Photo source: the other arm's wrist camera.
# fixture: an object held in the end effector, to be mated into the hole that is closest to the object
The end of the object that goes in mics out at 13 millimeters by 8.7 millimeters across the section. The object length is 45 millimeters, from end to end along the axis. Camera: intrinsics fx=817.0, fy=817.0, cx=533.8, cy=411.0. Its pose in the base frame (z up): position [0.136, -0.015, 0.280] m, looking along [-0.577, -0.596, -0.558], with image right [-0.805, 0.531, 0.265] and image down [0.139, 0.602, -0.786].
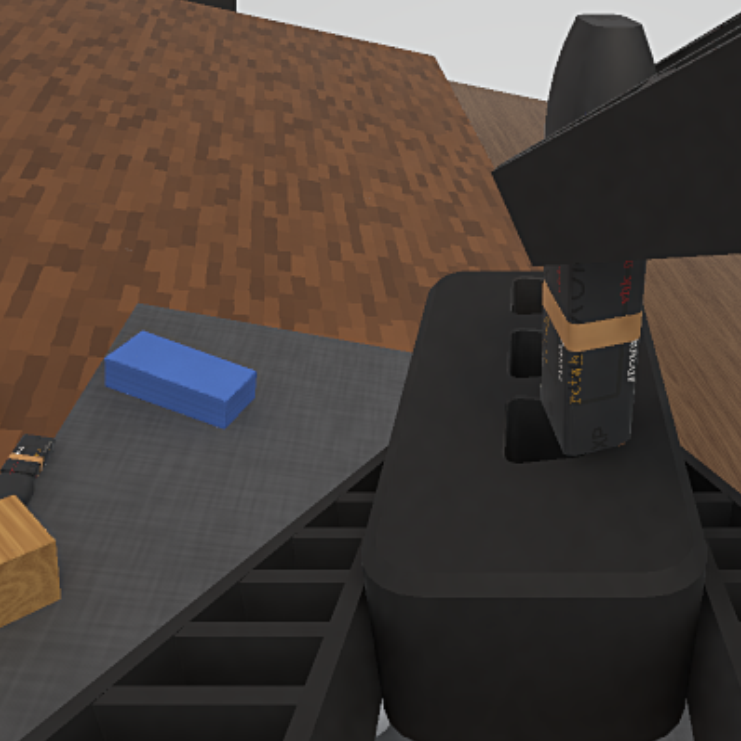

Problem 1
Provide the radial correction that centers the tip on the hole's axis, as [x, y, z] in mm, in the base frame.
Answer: [3.8, -2.6, -1.3]
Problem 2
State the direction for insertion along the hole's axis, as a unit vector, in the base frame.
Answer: [-0.19, 0.19, -0.96]
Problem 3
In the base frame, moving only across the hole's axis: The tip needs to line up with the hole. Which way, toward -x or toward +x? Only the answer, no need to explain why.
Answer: +x
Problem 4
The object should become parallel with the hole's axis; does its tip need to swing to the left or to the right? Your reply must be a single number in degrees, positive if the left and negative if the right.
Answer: -1
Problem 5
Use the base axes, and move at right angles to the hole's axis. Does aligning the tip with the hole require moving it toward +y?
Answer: No
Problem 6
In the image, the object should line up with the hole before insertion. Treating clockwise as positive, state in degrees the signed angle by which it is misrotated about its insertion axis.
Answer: -12°
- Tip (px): (585, 424)
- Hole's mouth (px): (546, 427)
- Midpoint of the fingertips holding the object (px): (550, 185)
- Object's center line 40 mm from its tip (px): (605, 75)
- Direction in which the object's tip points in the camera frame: [-0.01, 0.84, 0.54]
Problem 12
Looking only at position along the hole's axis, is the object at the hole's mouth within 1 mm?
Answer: Yes
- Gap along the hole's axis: 0.5 mm
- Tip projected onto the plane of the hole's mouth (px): (585, 427)
